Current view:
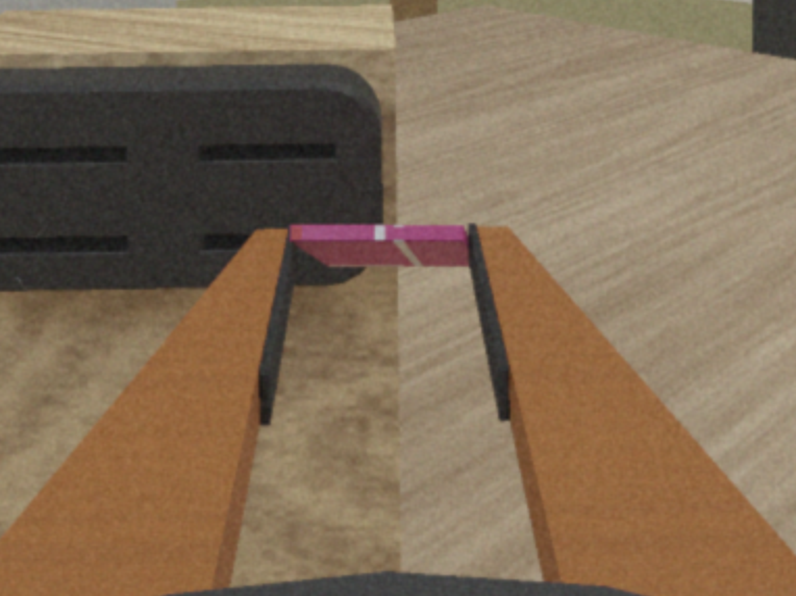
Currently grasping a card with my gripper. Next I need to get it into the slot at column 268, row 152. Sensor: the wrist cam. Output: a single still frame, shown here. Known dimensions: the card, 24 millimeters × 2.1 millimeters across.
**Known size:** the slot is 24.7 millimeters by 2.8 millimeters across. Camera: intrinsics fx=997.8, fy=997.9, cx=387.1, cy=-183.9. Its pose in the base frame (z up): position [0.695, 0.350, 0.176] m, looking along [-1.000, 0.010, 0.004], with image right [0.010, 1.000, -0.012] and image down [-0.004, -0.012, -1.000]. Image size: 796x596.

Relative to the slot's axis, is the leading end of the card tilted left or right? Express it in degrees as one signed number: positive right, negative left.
11
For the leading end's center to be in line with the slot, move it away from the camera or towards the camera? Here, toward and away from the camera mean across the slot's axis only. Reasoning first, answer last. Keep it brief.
Leading end at [401, 260], slot at [268, 152]
Gap along the axis ≈ 17.5 mm
Pushed straight in, it lands at [399, 217]
Its miss has a component of 49.2 px away from the camera
Scale that way ≈ 5.51 px/mm
Offset = 49.2 / 5.51 = 8.9 mm
Final answer: Towards
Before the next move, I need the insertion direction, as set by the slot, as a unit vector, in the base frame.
[-1.00, 0.00, 0.00]
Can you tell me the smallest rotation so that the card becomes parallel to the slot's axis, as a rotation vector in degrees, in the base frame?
[0, 30, 7]
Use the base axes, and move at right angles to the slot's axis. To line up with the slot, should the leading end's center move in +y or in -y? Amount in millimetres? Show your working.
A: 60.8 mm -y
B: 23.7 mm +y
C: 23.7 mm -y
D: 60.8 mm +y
Move right ≈ -25.1 mm, along [0.00, 0.99, -0.13]
Move away from the camera ≈ -8.9 mm, along [0.00, -0.13, -0.99]
y: -25.1 × 0.99 + -8.9 × -0.13 = -23.7 mm
Final answer: C
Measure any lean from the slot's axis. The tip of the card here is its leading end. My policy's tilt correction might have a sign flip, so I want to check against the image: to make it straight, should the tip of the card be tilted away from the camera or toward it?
The tip should be tilted toward the camera.
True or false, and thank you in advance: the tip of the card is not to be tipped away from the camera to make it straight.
True
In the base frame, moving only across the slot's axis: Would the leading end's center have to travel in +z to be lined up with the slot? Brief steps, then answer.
Move right ≈ -25.1 mm, along [0.00, 0.99, -0.13]
Move away from the camera ≈ -8.9 mm, along [0.00, -0.13, -0.99]
z: -25.1 × -0.13 + -8.9 × -0.99 = 12.1 mm
Final answer: Yes
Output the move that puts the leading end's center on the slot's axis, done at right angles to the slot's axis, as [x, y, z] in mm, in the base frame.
[0.0, -23.7, 12.1]
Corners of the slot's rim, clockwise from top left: [200, 146], [336, 144], [336, 159], [200, 161]
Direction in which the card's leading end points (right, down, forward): [0.12, 0.50, 0.86]
